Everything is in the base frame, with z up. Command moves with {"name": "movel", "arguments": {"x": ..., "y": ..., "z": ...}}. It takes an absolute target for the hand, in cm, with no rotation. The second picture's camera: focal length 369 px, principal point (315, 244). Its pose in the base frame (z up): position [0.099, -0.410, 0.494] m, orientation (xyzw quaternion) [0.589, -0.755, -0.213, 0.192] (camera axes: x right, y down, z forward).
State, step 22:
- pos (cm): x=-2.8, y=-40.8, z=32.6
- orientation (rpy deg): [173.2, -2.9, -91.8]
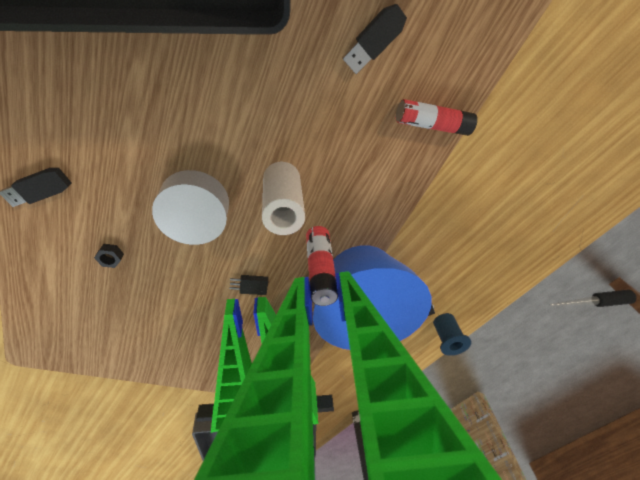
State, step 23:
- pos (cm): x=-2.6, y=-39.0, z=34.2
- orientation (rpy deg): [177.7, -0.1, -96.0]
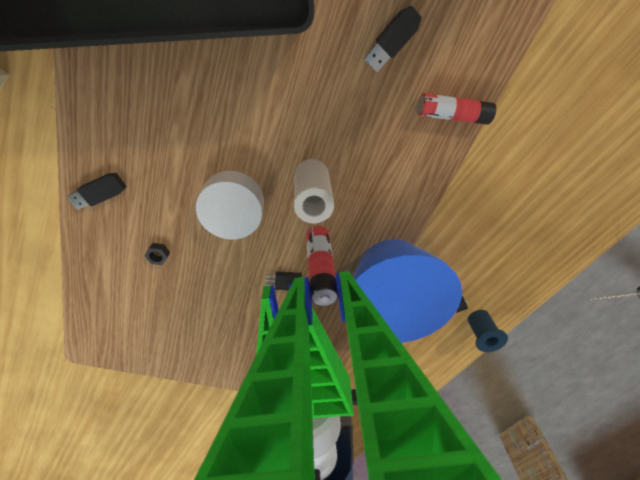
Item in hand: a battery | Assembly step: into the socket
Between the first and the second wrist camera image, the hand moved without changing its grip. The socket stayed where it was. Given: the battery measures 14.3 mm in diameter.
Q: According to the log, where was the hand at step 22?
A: x=-2.8, y=-40.8, z=32.6
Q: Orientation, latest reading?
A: [177.7, -0.1, -96.0]
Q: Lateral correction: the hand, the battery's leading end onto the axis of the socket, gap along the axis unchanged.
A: {"name": "movel", "arguments": {"x": -1.6, "y": -39.1, "z": 34.2}}
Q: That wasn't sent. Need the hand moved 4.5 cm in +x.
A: {"name": "movel", "arguments": {"x": 1.9, "y": -39.0, "z": 34.2}}
